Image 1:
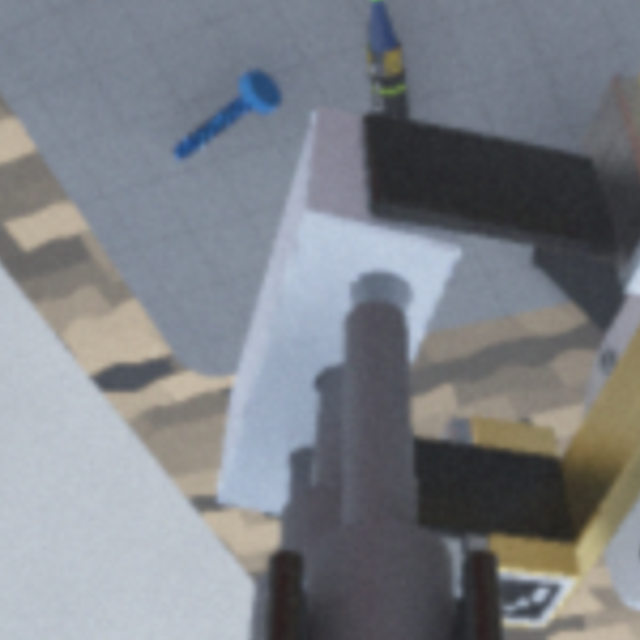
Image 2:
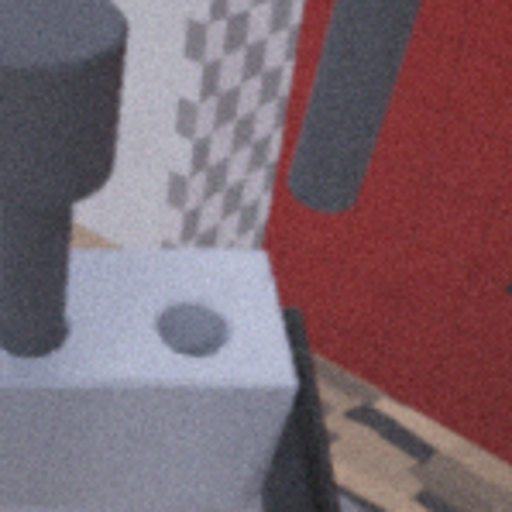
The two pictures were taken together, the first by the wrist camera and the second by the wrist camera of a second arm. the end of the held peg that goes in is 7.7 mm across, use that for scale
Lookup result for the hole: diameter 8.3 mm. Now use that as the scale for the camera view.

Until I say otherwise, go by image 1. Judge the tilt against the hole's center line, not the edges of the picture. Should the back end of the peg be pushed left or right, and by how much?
Left, 3°

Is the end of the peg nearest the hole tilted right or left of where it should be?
left

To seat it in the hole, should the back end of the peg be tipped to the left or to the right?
left

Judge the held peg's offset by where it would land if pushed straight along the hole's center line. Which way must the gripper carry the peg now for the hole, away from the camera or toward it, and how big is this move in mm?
Away from the camera, 12.3 mm.

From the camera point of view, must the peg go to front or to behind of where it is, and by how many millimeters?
To behind, 12.3 mm
